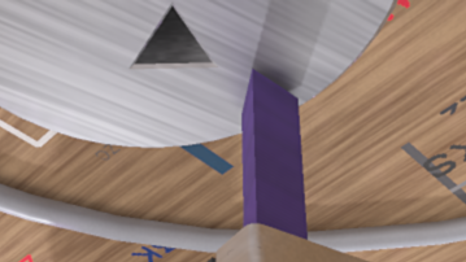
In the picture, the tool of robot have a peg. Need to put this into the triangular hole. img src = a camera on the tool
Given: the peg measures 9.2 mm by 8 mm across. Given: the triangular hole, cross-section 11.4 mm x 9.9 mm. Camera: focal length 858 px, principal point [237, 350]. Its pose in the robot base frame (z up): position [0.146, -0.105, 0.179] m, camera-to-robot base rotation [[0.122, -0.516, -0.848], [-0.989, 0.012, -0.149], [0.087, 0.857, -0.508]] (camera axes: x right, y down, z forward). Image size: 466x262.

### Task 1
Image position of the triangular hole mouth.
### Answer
[173, 47]
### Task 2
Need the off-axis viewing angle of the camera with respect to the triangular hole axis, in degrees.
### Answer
40
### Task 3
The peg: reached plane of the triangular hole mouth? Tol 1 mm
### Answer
Yes
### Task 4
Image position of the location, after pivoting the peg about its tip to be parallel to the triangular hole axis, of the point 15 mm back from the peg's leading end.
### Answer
[274, 168]
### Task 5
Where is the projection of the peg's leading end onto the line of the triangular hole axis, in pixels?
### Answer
[173, 49]
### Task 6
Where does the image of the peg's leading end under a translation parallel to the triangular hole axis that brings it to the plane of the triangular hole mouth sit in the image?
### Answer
[263, 92]
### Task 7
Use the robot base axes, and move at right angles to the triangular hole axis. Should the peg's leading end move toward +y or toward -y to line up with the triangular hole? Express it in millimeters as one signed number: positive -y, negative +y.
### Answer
-14.1
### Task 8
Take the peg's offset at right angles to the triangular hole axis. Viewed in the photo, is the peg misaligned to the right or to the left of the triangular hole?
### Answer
Right
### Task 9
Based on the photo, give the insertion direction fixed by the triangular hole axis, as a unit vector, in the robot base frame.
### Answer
[0.00, 0.00, -1.00]
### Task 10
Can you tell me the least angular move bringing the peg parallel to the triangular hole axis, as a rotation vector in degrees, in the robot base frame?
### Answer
[4, 1, 0]
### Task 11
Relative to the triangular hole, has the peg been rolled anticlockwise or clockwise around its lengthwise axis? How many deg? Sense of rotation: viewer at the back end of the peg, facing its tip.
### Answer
23° anticlockwise
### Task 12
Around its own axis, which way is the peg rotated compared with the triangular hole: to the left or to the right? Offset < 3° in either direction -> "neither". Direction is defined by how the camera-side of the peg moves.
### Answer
Left
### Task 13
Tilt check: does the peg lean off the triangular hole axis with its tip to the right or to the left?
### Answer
Right
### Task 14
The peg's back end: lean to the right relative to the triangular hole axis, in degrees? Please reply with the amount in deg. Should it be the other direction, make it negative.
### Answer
-4
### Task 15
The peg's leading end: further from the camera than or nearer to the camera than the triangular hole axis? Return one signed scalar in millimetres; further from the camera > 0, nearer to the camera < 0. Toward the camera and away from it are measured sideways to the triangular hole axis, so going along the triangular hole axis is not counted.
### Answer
10.2
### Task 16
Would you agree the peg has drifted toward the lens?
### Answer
No
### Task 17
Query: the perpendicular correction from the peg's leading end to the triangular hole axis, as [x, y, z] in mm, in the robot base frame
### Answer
[7.6, 14.1, 0.0]
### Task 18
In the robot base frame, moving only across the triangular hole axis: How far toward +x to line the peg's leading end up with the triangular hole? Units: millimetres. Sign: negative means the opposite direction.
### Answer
7.6
